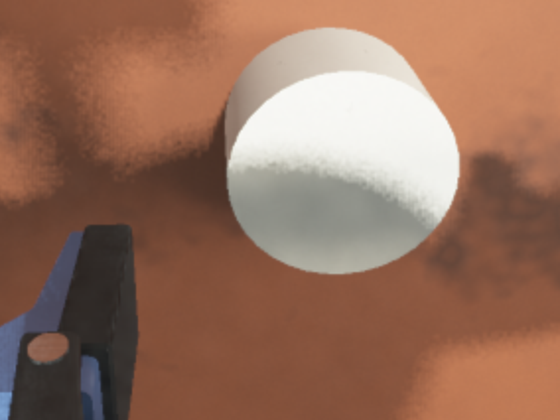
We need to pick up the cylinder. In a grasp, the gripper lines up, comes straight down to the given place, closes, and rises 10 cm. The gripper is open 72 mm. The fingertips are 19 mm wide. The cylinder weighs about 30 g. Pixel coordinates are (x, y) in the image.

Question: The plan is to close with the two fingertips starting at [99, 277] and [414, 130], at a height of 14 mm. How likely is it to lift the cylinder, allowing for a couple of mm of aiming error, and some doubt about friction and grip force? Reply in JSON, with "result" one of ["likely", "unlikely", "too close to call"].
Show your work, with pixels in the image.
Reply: Way in: a finger hits the cylinder at [450, 193].
Answer: {"result": "unlikely"}
